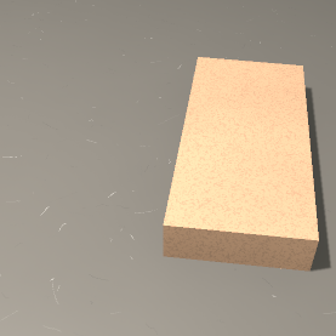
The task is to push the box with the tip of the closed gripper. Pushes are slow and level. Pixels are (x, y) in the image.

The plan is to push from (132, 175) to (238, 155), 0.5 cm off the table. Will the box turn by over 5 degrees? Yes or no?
No
